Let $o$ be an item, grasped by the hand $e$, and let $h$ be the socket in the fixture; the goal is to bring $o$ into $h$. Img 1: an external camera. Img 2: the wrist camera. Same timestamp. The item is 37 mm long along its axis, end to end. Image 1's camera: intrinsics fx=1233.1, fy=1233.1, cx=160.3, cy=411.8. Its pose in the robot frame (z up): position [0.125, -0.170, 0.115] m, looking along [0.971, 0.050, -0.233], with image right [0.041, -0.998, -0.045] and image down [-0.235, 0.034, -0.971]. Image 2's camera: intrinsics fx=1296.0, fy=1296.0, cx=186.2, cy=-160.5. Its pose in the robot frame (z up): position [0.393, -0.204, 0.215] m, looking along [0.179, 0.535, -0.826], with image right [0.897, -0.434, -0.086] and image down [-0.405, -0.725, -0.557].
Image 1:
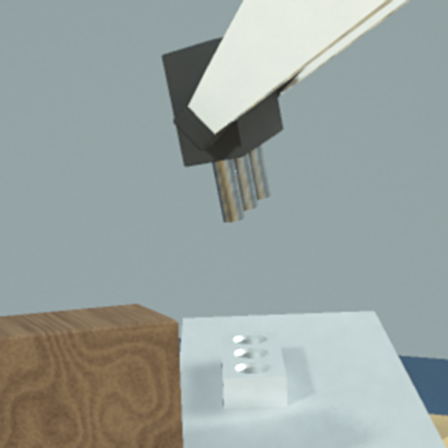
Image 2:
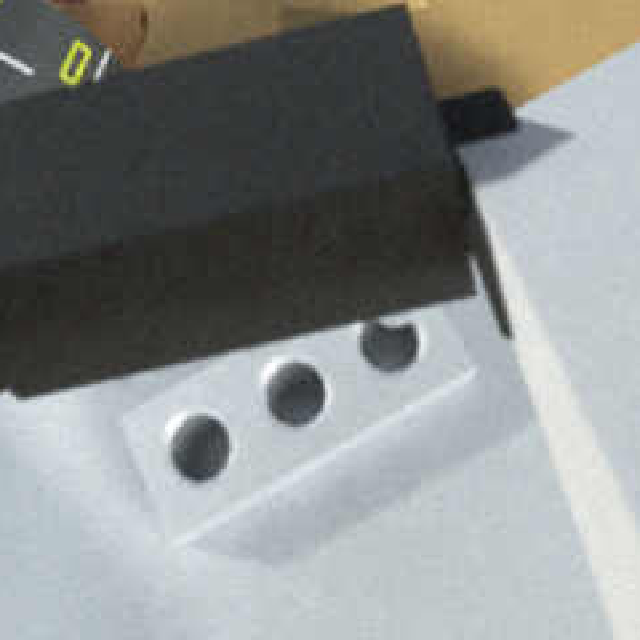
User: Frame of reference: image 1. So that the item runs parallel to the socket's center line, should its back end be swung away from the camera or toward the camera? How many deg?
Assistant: 0°

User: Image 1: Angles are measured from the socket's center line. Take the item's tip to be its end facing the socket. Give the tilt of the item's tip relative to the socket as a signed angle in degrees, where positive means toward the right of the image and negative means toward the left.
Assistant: +9°

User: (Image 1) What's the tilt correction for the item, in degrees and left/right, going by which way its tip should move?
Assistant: 9° left

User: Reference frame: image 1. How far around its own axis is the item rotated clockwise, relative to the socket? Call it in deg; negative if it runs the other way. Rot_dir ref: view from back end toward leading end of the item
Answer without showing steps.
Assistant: 16
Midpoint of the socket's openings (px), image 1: [251, 353]
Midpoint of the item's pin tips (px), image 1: [248, 208]
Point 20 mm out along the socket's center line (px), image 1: [249, 268]
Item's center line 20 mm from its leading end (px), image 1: [230, 118]
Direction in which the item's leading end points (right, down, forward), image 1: [0.21, 0.93, 0.30]
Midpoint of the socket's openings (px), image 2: [294, 392]
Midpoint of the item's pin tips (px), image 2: [262, 330]
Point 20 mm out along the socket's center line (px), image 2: [275, 359]
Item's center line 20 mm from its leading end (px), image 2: [215, 239]
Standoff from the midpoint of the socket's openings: 33 mm
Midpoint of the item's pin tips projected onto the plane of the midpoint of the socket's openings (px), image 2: [297, 391]
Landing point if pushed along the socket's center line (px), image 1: [251, 353]
